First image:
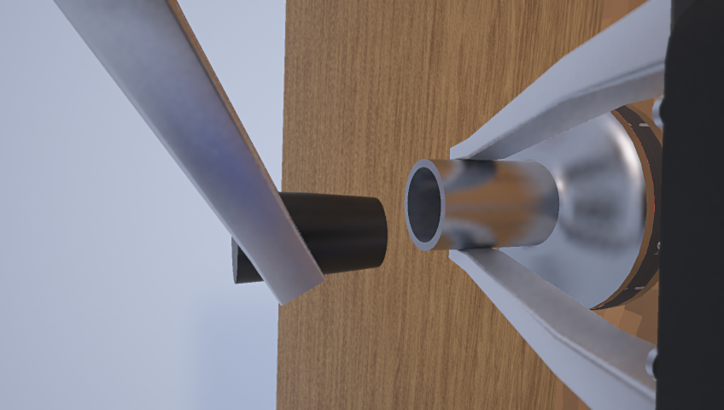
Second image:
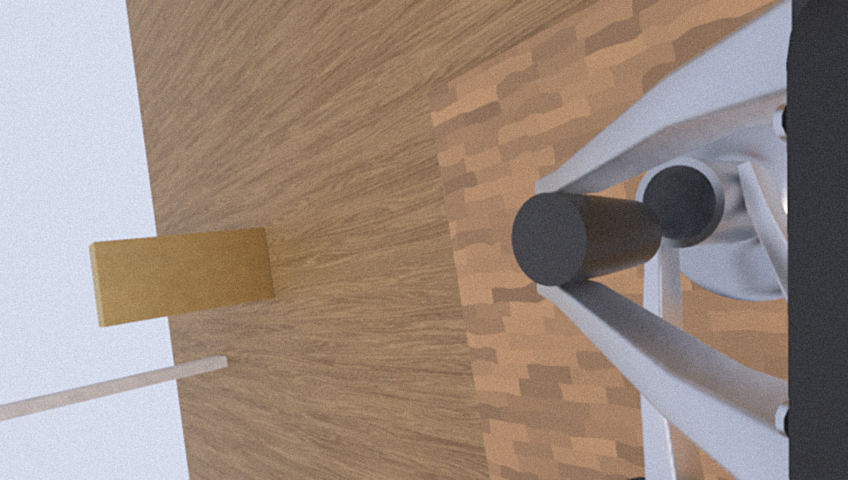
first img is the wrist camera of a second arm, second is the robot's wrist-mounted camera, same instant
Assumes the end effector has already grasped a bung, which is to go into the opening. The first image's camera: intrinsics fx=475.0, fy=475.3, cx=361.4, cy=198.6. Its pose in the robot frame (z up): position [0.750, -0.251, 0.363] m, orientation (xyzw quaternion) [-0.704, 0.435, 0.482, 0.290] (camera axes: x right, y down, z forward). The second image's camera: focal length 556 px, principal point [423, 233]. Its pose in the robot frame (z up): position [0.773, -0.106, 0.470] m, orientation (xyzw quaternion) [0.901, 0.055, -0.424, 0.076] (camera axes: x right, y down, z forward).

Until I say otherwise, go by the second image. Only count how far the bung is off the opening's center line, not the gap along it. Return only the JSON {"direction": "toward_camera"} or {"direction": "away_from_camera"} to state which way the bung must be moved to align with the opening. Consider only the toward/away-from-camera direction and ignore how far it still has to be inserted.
{"direction": "toward_camera"}

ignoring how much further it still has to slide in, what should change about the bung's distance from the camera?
make it closer
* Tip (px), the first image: [374, 232]
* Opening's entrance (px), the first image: [422, 204]
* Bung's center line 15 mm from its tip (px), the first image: [326, 233]
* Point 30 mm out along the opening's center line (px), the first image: [336, 205]
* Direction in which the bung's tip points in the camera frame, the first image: [0.95, -0.01, 0.32]
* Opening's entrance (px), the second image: [677, 202]
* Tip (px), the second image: [630, 233]
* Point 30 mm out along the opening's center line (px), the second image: [627, 203]
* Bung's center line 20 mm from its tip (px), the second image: [593, 236]
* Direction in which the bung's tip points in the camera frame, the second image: [0.78, -0.04, 0.62]
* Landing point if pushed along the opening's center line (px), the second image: [662, 230]
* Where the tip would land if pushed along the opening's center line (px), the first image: [433, 230]
